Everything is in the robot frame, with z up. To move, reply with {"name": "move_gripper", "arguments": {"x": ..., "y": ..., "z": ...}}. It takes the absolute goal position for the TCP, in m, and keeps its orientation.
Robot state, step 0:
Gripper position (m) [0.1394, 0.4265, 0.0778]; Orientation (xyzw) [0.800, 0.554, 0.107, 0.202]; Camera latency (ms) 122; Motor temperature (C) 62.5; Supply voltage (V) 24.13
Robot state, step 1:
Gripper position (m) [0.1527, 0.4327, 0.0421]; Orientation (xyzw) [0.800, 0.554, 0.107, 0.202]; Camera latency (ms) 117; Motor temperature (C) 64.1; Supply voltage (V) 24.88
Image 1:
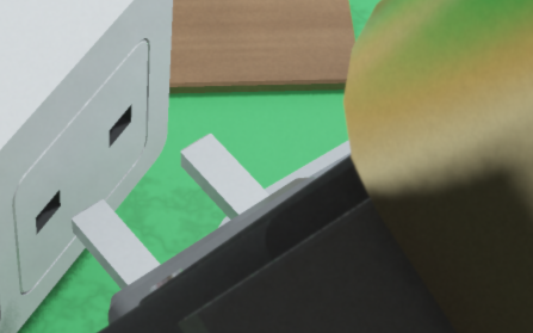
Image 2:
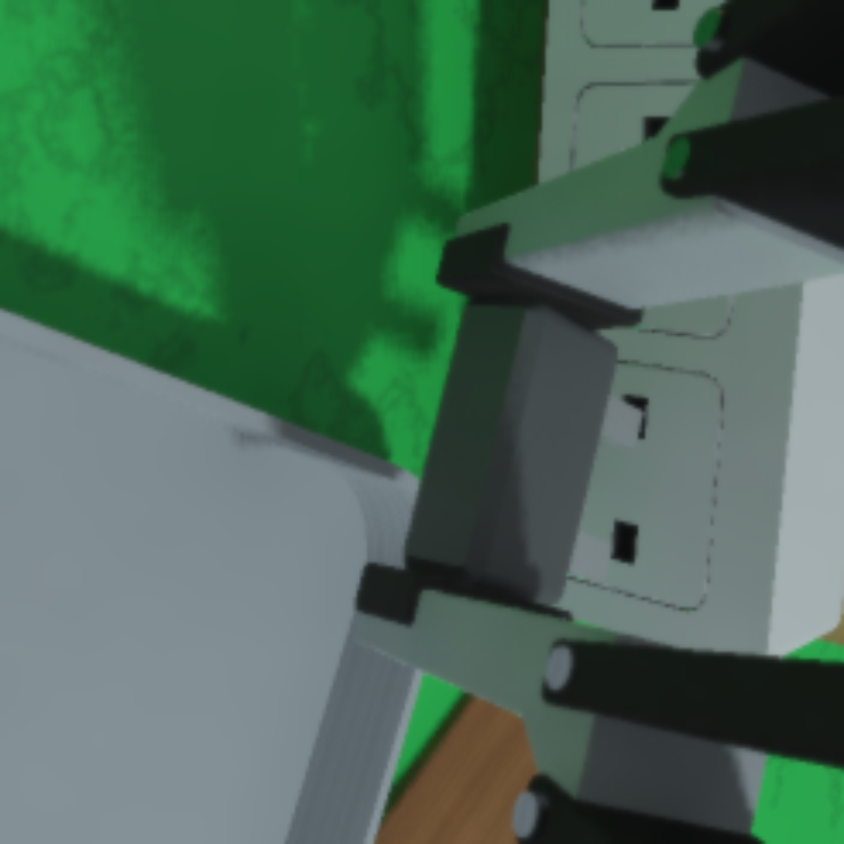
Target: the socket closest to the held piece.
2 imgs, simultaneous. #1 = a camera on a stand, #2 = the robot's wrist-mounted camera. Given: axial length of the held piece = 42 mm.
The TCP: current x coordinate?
0.1527 m
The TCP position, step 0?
[0.1394, 0.4265, 0.0778]
